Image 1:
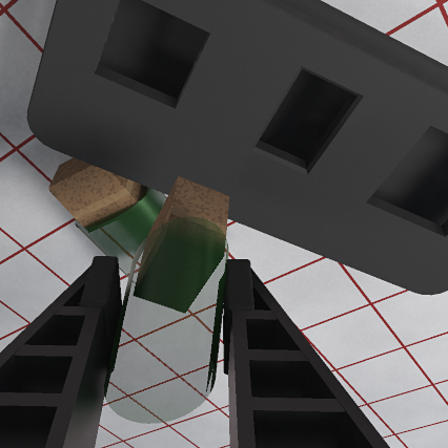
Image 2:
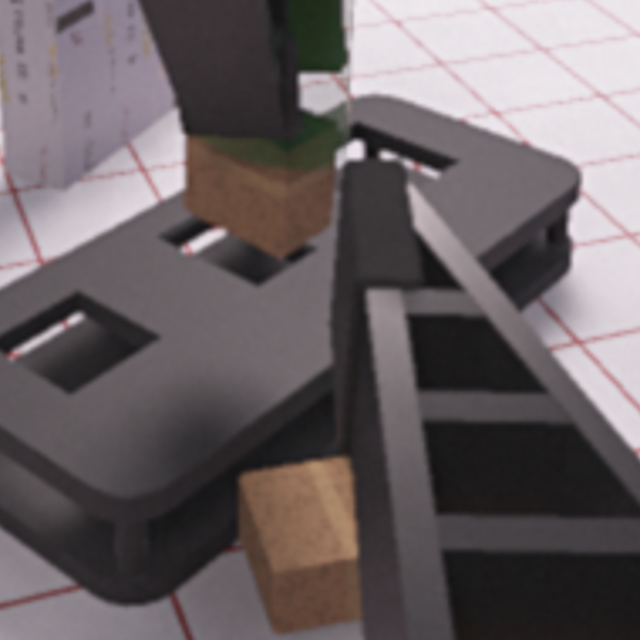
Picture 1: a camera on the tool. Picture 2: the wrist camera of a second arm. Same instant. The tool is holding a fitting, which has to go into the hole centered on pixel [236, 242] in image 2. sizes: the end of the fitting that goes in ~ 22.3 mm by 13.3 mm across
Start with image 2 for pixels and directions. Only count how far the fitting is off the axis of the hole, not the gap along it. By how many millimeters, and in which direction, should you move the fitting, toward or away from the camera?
31.8 mm away from the camera

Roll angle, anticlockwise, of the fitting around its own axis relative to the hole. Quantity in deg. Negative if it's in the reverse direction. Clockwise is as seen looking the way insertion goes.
1

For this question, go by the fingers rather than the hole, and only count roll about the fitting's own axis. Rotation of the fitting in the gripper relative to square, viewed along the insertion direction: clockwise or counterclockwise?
Clockwise

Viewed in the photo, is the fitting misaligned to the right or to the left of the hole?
Right

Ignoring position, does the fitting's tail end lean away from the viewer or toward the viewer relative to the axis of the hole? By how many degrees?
2° toward

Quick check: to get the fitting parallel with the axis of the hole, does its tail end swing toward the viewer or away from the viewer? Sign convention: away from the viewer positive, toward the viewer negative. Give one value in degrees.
2
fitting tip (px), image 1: (186, 215)
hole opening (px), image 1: (304, 124)
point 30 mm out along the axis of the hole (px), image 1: (312, 191)
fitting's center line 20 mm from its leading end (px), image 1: (177, 273)
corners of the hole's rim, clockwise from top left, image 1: (302, 70), (358, 97), (306, 171), (254, 148)
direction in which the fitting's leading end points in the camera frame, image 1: [0.08, -0.69, 0.72]
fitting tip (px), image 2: (256, 219)
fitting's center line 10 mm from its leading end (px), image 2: (259, 170)
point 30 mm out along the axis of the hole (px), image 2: (236, 109)
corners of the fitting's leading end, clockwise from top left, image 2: (187, 210), (234, 183), (327, 228), (280, 258)
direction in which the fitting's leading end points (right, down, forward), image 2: [-0.03, 0.88, 0.47]
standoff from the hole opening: 24.7 mm
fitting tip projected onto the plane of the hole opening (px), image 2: (255, 337)
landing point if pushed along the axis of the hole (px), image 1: (195, 160)

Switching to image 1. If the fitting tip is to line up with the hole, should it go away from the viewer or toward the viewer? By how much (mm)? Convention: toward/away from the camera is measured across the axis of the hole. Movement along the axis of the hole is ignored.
12.0 mm toward

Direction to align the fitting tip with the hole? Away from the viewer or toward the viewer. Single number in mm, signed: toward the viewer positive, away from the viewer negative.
12.0
